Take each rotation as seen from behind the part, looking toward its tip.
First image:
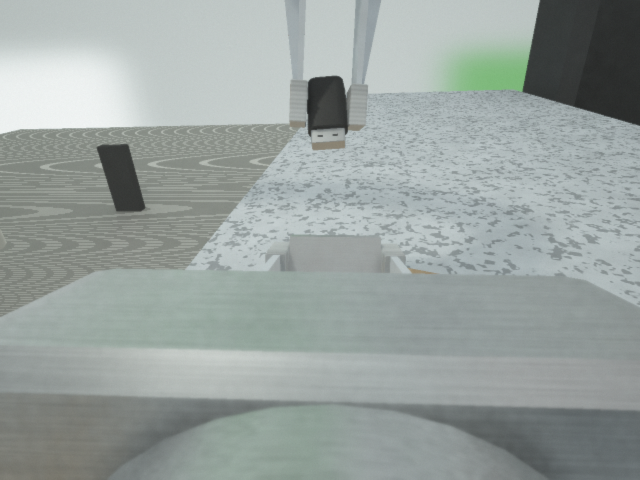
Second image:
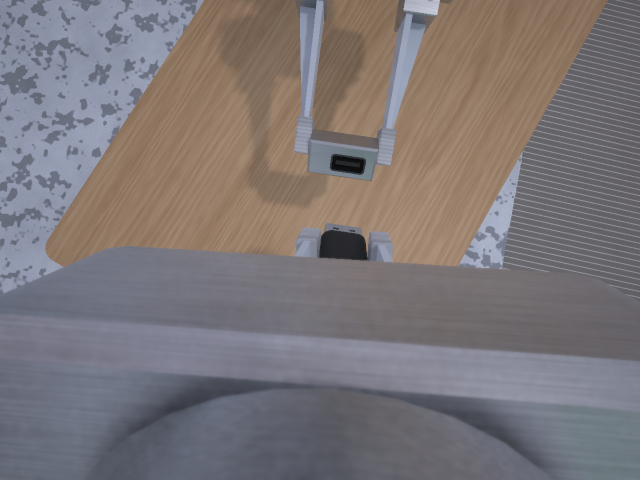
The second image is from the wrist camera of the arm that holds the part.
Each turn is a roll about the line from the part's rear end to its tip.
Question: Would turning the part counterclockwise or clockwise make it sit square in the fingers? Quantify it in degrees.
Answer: 9° counterclockwise
